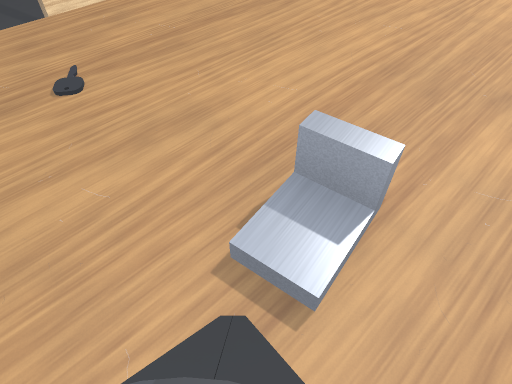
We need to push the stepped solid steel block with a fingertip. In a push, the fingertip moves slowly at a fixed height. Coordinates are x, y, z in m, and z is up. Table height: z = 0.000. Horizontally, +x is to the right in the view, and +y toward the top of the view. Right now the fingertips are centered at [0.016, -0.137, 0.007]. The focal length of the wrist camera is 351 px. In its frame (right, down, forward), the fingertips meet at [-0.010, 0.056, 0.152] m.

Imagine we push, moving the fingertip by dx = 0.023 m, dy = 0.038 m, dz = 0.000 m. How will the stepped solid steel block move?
It slides along with almost no turn.
